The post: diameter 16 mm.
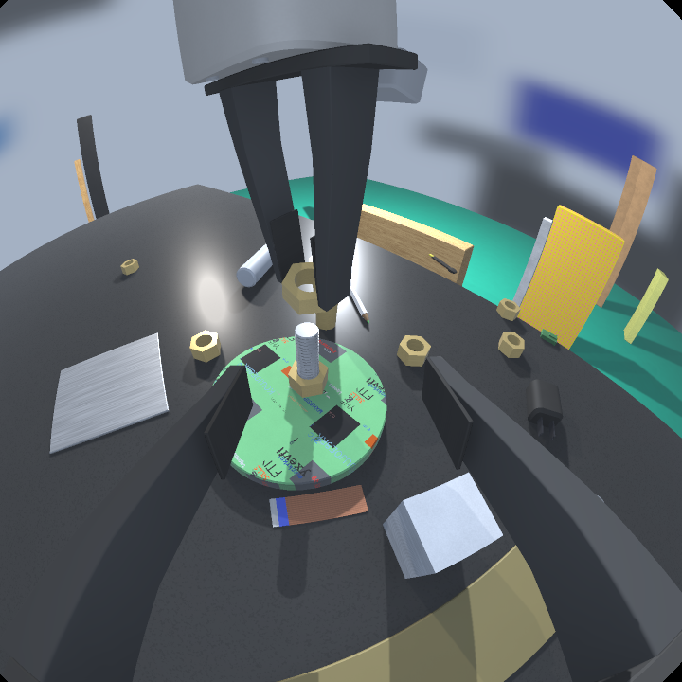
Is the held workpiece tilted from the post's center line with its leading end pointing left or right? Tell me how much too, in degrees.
left, 3 deg
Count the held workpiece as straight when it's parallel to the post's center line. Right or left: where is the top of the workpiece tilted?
right
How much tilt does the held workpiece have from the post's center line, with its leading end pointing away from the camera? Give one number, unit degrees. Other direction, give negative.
20
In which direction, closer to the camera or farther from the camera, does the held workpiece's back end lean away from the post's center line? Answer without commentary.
closer
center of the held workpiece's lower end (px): (308,295)
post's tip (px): (306,329)
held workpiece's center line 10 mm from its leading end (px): (309,284)
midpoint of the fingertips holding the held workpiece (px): (311,287)
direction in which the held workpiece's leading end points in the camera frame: [-0.12, 0.47, 0.88]
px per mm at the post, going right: 1.6
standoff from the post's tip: 26.9 mm
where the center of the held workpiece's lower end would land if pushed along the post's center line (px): (309,330)
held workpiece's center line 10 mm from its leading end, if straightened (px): (308,279)
